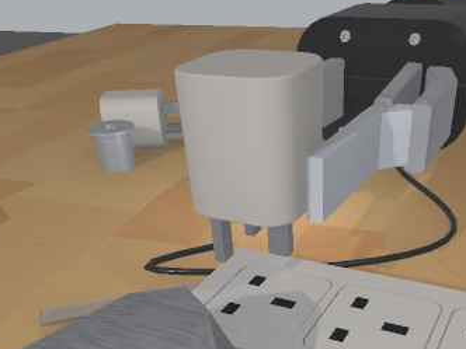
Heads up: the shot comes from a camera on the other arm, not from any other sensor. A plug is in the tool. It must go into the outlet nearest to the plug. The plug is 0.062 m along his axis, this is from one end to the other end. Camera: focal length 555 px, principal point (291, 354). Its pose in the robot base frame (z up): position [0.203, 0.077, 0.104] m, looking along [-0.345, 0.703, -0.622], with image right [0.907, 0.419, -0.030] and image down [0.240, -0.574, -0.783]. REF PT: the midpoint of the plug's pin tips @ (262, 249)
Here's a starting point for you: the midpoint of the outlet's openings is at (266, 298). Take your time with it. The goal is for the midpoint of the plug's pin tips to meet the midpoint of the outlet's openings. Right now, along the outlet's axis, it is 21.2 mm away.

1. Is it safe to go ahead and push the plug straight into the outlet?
Yes. It's lined up and straight, so push it straight in.
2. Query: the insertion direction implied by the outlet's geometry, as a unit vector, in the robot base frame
[0.00, 0.00, -1.00]
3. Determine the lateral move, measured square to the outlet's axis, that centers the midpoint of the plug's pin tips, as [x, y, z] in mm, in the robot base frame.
[0.0, 0.0, 0.0]
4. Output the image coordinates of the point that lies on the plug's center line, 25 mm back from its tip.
(257, 183)
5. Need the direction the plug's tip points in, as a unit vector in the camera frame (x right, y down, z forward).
[0.03, 0.78, 0.62]
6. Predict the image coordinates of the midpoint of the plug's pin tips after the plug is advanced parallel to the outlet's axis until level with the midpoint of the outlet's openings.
(266, 298)
